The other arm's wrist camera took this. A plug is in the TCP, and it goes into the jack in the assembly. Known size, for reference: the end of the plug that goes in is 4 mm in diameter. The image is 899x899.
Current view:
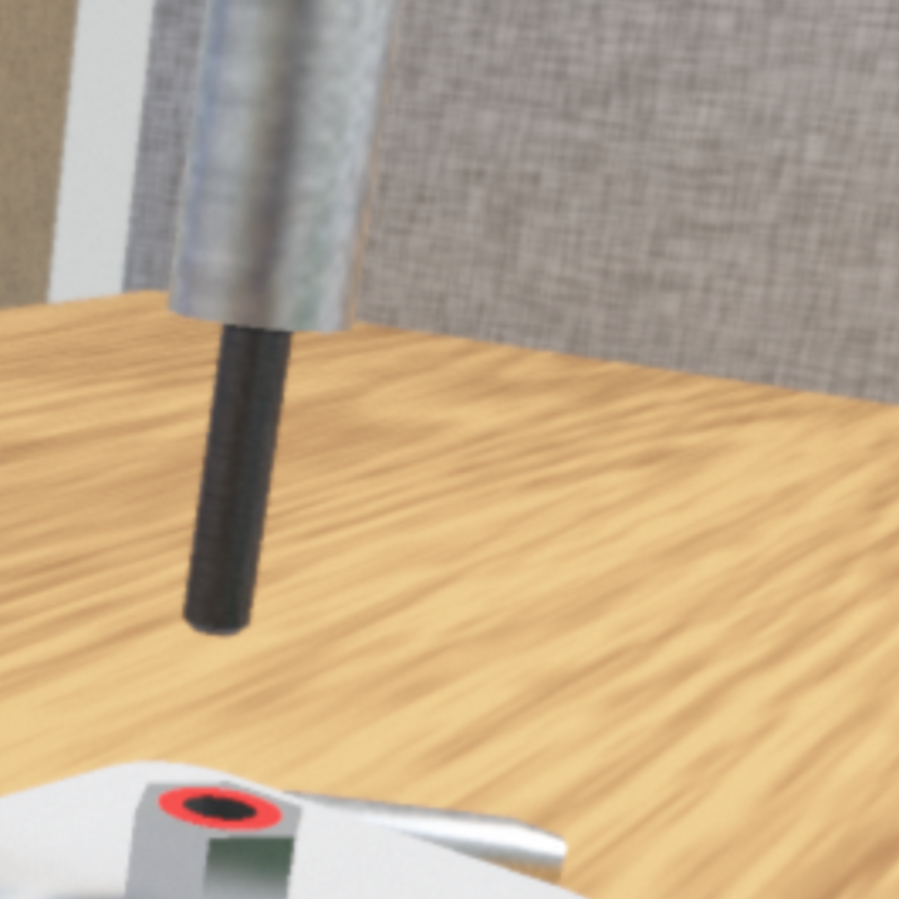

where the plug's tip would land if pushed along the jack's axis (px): [194, 781]
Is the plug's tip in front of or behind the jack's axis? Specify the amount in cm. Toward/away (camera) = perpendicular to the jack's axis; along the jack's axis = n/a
0.44 cm behind
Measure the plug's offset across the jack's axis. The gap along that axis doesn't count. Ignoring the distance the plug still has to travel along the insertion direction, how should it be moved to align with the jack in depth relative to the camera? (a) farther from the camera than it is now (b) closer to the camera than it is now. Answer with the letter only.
b
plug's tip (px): [214, 630]
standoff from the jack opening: 0.94 cm
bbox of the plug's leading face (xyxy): [190, 624, 238, 636]
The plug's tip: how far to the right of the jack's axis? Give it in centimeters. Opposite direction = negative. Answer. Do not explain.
-0.17
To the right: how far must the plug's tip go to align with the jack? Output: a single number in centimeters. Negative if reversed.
0.17
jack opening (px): [219, 808]
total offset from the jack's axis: 0.47 cm
